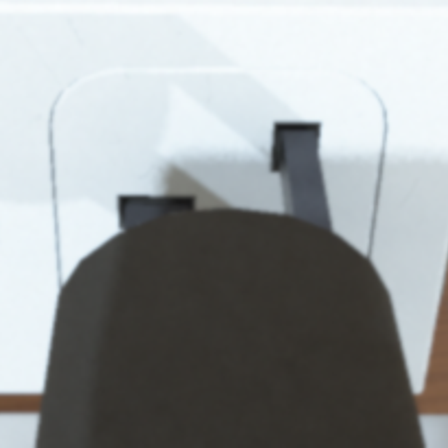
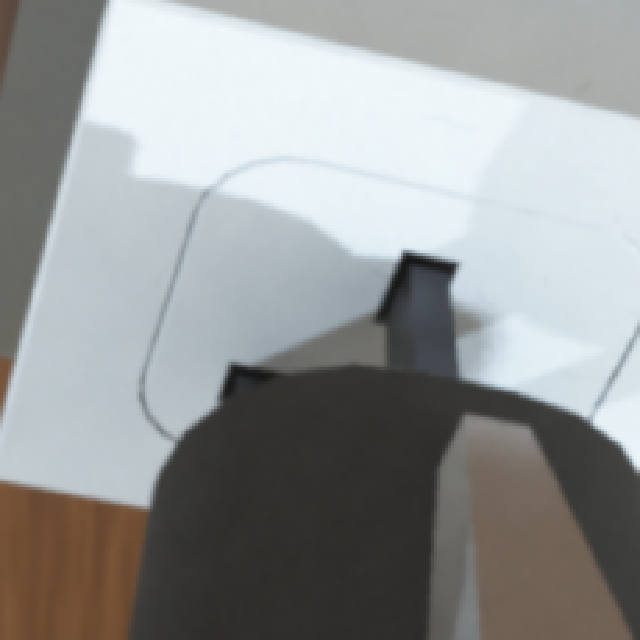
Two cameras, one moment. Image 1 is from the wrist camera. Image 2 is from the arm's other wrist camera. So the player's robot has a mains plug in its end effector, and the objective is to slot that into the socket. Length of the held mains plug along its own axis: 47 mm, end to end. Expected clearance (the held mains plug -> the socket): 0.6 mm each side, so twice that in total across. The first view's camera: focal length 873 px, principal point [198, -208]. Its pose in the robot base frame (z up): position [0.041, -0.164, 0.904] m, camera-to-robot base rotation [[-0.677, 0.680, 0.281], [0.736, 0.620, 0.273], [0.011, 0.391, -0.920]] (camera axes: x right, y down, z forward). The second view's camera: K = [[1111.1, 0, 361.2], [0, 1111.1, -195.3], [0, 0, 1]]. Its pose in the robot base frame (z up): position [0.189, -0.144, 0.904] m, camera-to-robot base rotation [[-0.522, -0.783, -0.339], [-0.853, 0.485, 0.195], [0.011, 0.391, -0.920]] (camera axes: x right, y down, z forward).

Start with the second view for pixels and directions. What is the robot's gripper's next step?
It's lined up and straight, so slide it straight in.
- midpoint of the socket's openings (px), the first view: [215, 212]
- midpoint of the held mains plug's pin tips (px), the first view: [216, 213]
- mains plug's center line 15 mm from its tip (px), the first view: [220, 326]
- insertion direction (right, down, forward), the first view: [-0.01, -0.39, 0.92]
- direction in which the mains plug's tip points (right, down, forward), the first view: [-0.01, -0.39, 0.92]
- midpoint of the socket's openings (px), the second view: [392, 346]
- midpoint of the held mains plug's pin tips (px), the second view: [393, 349]
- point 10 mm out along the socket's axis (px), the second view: [396, 437]
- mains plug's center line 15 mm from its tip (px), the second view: [399, 493]
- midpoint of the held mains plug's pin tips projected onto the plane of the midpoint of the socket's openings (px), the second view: [392, 347]
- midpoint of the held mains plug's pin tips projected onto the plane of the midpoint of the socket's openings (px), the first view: [216, 212]
